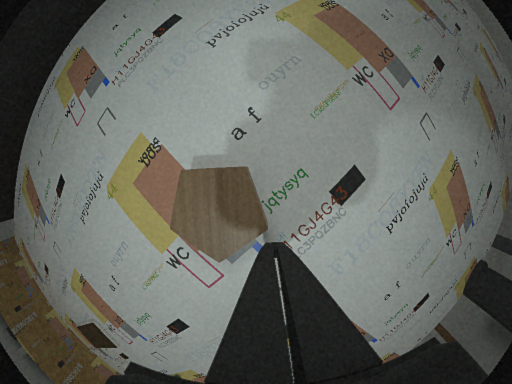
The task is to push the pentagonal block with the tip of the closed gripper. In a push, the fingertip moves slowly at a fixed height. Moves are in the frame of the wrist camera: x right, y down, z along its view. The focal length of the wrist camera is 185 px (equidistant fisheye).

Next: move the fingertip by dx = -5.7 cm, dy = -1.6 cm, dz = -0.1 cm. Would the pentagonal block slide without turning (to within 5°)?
No.

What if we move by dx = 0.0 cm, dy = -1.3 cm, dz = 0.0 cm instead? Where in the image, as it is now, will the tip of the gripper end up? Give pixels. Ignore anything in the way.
(274, 230)

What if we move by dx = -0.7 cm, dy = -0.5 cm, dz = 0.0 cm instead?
(265, 240)

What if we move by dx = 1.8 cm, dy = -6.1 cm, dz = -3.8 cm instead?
(307, 167)
